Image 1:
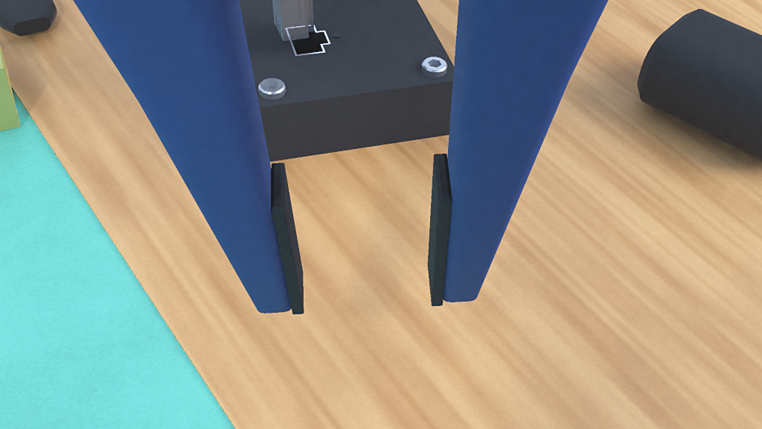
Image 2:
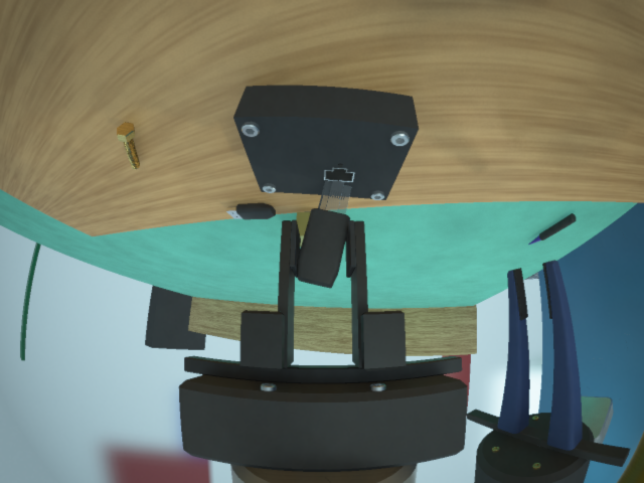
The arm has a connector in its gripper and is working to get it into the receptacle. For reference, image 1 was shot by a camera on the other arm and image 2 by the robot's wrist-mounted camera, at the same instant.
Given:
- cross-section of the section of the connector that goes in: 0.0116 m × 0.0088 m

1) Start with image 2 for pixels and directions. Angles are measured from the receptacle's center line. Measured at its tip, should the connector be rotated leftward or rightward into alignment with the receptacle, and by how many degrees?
Leftward, 9°

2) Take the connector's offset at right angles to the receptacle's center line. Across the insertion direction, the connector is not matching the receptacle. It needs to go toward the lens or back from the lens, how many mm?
Toward the lens, 3.6 mm.

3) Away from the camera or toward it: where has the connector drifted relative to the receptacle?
Away from it
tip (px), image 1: (291, 30)
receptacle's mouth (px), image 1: (304, 40)
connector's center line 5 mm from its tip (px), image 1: (290, 12)
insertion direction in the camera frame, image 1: [-0.05, 0.71, 0.70]
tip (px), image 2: (338, 187)
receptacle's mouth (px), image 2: (339, 176)
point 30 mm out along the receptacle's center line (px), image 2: (335, 241)
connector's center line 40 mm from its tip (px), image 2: (316, 274)
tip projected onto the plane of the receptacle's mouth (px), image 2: (338, 180)
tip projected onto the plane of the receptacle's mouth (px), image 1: (291, 41)
